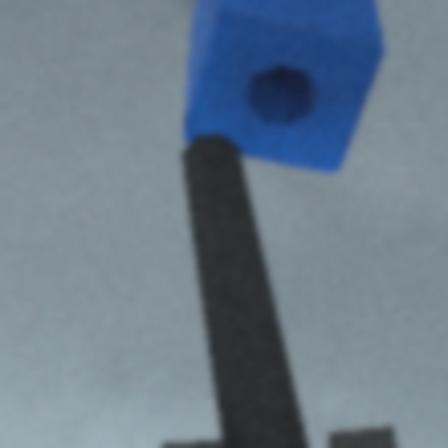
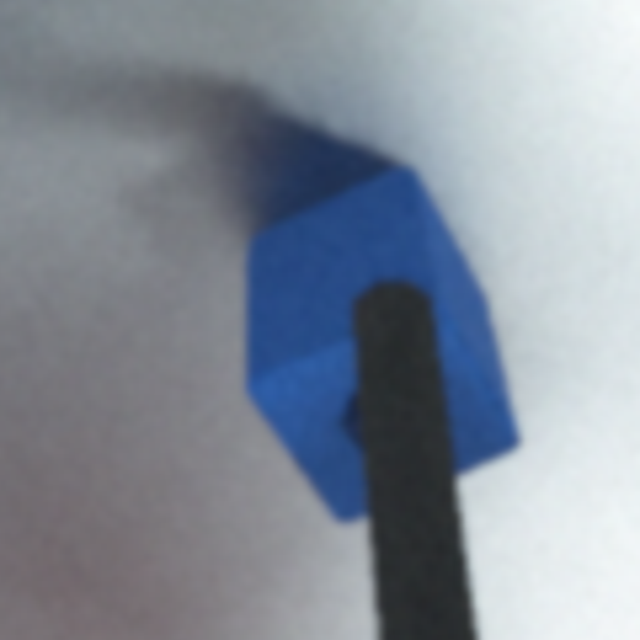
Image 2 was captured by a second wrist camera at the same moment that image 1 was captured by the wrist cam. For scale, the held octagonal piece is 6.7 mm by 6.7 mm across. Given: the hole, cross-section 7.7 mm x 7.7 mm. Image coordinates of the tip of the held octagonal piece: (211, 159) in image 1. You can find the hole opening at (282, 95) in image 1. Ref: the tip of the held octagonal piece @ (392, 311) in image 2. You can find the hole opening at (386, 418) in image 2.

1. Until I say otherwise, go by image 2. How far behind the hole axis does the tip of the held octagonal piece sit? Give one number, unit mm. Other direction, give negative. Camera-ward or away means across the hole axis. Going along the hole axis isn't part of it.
-11
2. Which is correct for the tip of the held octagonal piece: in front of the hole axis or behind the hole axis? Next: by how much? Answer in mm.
in front, 11 mm
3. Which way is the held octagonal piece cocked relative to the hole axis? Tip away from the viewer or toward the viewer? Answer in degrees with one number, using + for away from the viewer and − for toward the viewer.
-9
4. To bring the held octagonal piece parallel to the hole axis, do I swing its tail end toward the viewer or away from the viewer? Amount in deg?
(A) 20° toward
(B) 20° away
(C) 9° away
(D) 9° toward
D
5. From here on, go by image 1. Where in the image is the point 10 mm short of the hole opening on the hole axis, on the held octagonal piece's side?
(285, 148)
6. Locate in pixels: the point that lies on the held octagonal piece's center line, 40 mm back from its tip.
(253, 386)
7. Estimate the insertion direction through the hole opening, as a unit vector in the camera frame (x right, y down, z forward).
[-0.03, -0.45, 0.89]
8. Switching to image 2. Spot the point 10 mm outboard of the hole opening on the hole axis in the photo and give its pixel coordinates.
(394, 489)
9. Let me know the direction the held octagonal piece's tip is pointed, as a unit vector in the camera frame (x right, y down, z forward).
[-0.09, -0.58, 0.81]
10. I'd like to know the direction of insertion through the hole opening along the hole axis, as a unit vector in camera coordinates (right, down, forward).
[-0.09, -0.44, 0.89]
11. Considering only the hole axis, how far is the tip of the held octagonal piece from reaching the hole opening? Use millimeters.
1 mm
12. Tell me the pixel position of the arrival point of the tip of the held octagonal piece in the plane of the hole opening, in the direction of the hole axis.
(392, 307)
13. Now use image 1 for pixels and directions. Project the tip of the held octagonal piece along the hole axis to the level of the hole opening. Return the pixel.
(211, 156)
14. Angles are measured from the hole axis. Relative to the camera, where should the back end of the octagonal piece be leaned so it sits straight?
Away from the camera
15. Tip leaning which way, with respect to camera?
Away from the camera.
